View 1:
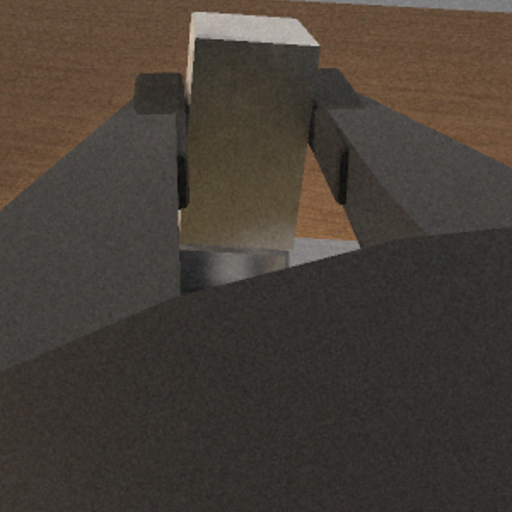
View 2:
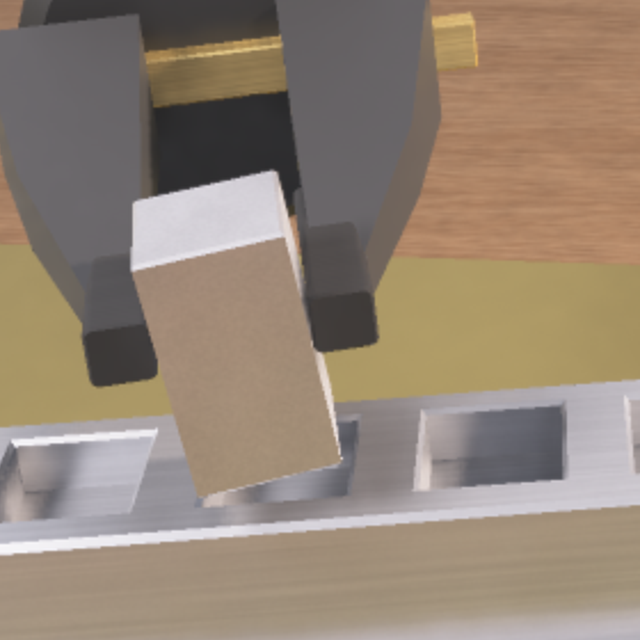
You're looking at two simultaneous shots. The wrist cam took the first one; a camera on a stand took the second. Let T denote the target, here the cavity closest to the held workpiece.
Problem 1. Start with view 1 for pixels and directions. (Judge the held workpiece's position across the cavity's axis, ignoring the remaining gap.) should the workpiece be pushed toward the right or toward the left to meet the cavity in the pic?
toward the left
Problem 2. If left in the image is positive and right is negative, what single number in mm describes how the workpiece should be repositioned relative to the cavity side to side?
+1 mm
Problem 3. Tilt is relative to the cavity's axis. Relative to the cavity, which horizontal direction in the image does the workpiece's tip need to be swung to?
Right
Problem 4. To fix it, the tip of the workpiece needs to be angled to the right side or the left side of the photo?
It needs to be angled to the right side.
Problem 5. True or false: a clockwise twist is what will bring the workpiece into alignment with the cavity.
True
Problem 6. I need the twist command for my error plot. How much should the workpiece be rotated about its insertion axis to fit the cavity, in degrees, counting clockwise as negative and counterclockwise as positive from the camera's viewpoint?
-10°
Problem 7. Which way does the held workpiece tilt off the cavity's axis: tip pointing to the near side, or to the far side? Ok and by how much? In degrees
Near side, 2°
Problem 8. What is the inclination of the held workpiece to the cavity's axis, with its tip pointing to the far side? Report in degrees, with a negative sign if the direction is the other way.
-2
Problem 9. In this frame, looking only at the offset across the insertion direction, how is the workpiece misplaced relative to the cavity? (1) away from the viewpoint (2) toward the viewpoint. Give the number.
1
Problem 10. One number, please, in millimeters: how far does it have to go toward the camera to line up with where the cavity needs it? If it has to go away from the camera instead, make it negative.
+9 mm
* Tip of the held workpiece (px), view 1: (231, 222)
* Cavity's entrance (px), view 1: (226, 279)
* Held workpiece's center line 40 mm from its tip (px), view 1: (249, 41)
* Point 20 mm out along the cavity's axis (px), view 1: (226, 193)
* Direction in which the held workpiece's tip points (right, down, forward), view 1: [-0.08, 0.95, 0.30]
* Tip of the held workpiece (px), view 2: (267, 443)
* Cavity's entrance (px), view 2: (281, 459)
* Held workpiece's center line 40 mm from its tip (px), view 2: (210, 233)
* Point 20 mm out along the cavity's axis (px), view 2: (266, 357)
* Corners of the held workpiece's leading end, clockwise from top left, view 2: (200, 424), (328, 393), (338, 464), (202, 497)
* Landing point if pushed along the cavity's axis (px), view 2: (274, 488)
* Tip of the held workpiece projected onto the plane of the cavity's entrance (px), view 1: (230, 257)
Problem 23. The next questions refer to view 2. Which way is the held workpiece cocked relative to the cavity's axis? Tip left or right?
Right
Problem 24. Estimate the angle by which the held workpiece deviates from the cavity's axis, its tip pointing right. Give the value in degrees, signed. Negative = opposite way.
+5
